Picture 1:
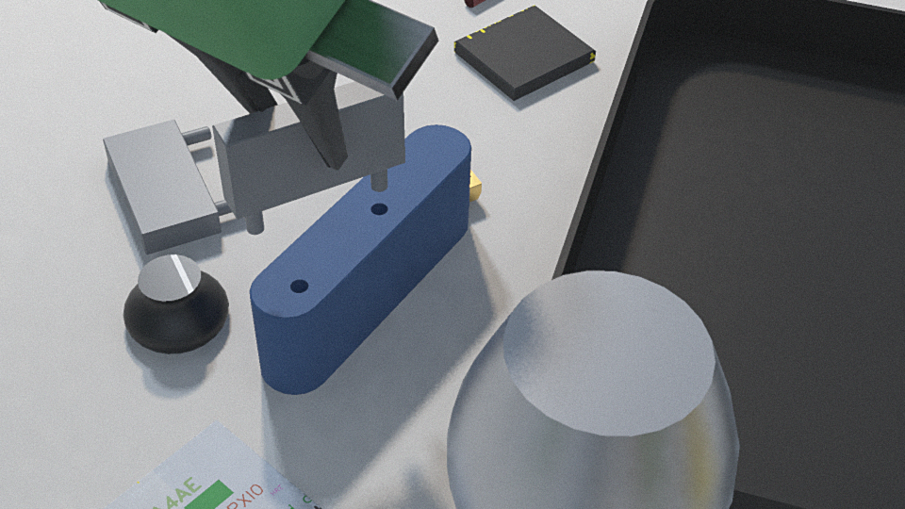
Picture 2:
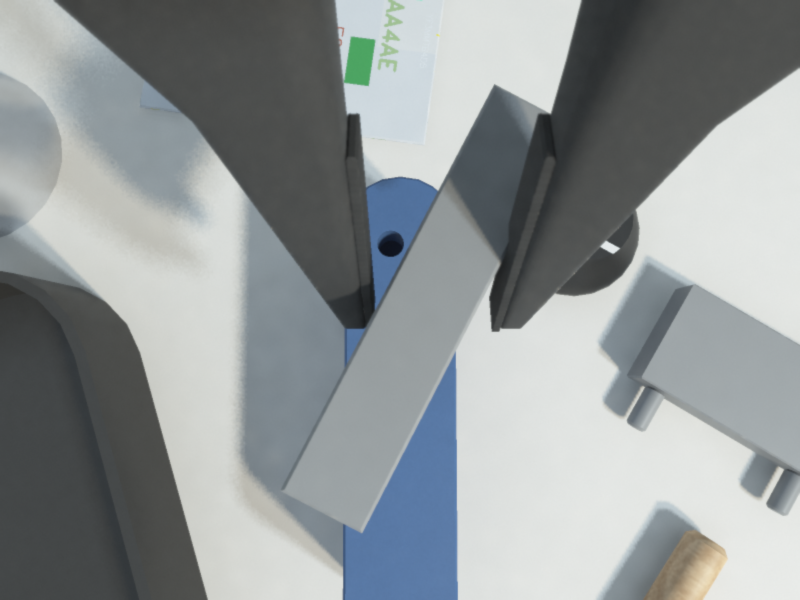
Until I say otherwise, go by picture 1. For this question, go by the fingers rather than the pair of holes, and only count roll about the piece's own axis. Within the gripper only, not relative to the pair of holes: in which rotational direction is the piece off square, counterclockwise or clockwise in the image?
Clockwise
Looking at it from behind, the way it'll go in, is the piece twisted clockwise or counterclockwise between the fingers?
clockwise
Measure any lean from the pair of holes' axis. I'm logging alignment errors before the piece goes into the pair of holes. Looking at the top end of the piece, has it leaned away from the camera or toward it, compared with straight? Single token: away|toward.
away
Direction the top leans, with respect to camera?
Away from the camera.
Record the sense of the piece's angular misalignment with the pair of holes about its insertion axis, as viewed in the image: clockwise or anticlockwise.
clockwise
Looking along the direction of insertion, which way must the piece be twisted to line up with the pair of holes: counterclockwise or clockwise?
counterclockwise
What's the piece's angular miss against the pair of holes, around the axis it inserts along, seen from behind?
28 degrees clockwise
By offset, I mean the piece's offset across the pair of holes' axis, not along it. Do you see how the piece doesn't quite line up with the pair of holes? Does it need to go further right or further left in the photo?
It needs to go further right.
